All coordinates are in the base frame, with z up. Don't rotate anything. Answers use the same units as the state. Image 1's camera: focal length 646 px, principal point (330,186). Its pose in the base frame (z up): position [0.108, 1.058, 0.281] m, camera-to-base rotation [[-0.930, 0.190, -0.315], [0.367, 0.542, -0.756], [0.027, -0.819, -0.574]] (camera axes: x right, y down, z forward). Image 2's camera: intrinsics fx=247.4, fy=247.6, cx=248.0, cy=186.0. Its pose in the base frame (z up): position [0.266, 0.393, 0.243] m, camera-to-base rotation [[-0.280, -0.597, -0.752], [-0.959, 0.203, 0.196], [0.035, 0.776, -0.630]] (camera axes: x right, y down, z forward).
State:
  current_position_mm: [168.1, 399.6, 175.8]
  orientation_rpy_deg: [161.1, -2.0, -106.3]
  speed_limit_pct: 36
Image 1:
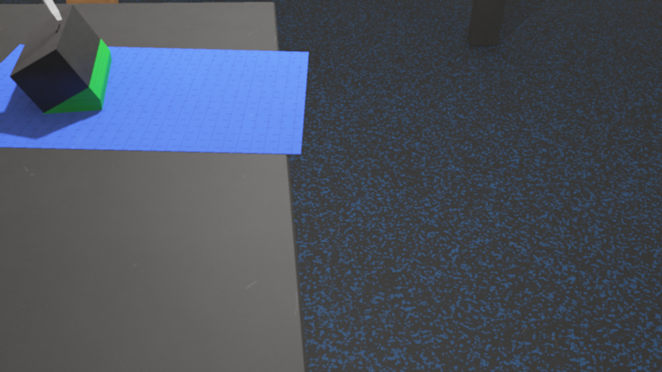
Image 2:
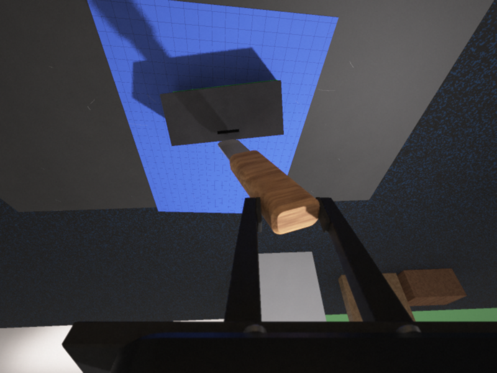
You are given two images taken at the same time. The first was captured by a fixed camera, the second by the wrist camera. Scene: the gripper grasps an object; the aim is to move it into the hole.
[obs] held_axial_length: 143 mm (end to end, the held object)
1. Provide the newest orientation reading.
[161.1, -2.0, -106.3]
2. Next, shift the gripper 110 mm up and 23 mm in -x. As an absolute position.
[145.1, 399.6, 285.8]
